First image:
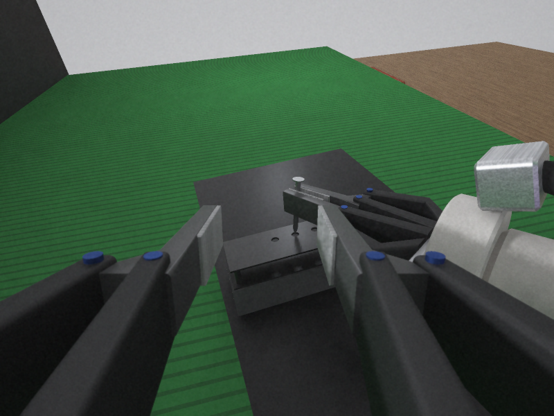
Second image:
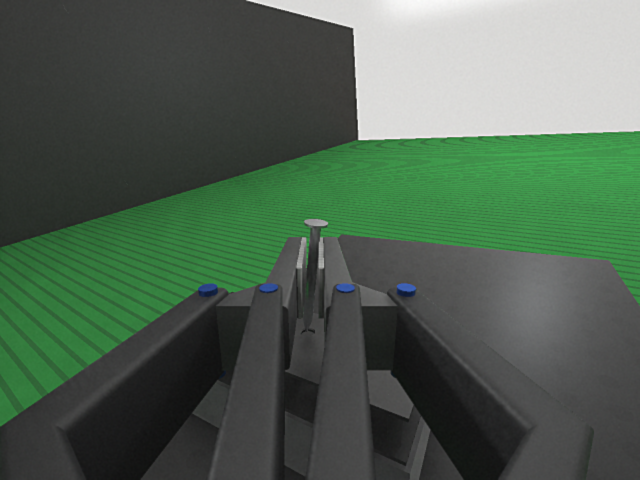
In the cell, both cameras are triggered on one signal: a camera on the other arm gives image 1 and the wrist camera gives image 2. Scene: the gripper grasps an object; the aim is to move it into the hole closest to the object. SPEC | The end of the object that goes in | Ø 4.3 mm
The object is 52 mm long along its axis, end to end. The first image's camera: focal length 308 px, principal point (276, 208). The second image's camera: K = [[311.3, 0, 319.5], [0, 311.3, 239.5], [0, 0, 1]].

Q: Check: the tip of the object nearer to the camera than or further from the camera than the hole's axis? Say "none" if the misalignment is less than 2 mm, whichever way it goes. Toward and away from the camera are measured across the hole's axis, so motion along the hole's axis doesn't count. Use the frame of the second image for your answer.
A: none
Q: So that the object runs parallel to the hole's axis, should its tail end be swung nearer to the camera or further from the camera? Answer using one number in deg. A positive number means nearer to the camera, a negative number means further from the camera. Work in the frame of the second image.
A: -4
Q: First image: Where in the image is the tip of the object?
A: (295, 234)
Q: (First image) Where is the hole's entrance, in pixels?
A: (295, 234)
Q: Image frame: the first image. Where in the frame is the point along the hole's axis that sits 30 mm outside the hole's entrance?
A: (292, 204)
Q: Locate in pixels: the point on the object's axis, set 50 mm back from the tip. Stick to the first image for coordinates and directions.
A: (298, 181)
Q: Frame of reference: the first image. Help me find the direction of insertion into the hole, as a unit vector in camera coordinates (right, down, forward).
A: [0.10, 0.86, 0.49]
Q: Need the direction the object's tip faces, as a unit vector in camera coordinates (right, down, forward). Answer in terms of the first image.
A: [-0.03, 0.89, 0.45]
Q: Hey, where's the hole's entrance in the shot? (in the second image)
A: (307, 331)
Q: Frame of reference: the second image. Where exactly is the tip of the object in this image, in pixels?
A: (306, 331)
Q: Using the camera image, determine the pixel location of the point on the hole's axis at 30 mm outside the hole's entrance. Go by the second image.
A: (304, 270)
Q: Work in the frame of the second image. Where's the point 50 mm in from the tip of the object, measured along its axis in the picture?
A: (315, 227)
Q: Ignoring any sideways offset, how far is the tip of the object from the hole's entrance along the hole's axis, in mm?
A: 0.2 mm
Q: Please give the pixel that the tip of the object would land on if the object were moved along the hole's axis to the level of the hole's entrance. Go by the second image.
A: (306, 332)
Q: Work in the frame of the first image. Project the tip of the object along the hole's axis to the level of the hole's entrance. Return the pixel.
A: (295, 234)
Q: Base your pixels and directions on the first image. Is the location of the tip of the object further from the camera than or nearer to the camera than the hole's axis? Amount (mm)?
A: nearer, 0.4 mm
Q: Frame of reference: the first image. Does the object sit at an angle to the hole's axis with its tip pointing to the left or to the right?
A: left
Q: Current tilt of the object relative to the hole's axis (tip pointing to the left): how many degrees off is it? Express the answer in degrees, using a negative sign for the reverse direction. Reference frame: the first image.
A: 7
